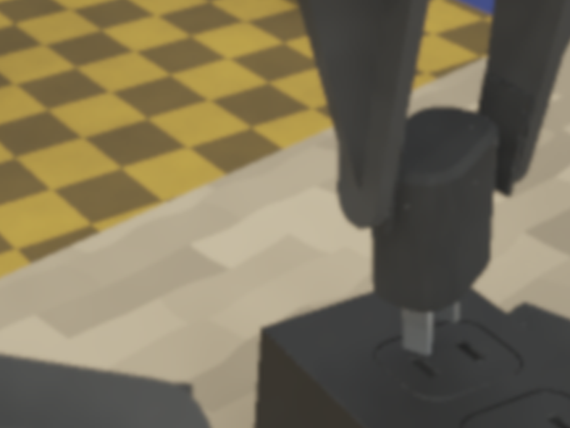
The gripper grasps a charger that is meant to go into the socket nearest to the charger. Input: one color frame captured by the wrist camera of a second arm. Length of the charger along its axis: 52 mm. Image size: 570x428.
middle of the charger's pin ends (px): [430, 334]
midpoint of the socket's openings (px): [447, 358]
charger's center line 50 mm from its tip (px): [433, 145]
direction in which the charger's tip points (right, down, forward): [0.19, 0.70, 0.69]
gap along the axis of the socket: 2.8 mm
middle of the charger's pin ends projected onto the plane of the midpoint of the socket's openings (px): [428, 344]
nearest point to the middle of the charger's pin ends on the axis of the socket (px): [449, 348]
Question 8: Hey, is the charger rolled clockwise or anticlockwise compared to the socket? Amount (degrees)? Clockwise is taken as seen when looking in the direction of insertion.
anticlockwise, 25°
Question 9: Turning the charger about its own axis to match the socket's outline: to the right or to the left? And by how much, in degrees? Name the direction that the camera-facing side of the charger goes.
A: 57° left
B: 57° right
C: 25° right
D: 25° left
D
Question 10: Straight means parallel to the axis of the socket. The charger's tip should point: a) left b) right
a
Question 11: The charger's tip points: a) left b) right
b
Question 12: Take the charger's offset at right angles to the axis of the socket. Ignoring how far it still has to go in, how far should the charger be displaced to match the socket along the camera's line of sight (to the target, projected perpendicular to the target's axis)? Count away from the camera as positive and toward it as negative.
-4.3 mm
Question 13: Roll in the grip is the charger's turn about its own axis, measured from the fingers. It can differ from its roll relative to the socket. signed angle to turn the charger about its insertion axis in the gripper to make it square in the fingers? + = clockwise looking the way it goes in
+25°
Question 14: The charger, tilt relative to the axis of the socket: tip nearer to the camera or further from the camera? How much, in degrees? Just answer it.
further, 6°
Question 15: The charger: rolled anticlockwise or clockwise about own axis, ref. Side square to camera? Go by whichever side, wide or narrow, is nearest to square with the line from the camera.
clockwise
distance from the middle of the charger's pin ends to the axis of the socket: 6.3 mm
